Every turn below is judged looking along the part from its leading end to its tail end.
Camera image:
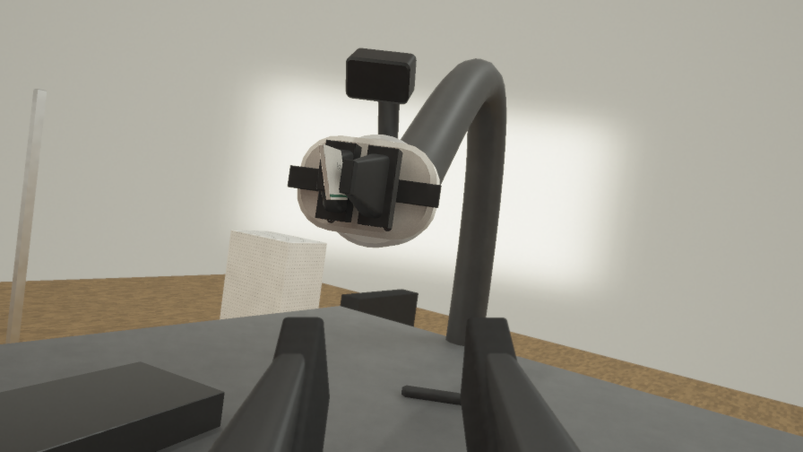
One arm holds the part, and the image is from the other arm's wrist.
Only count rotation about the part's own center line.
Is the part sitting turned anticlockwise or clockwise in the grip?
anticlockwise

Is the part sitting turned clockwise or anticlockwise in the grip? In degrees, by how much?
anticlockwise, 15°
